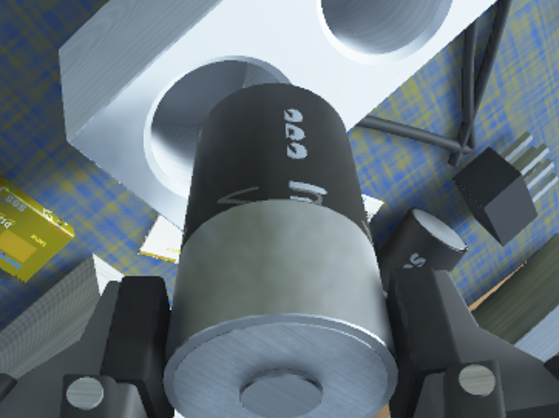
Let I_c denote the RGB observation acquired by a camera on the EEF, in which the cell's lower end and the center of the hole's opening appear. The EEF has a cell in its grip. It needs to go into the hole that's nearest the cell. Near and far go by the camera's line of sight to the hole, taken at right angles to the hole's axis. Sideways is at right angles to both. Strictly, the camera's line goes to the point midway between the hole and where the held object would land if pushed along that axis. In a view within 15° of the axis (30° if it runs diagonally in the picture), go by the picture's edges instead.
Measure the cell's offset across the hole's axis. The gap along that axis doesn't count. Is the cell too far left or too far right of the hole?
right

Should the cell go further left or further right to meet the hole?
left

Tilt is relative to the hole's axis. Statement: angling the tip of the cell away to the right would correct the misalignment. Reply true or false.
false

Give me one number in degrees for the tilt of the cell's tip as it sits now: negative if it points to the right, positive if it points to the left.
-18°
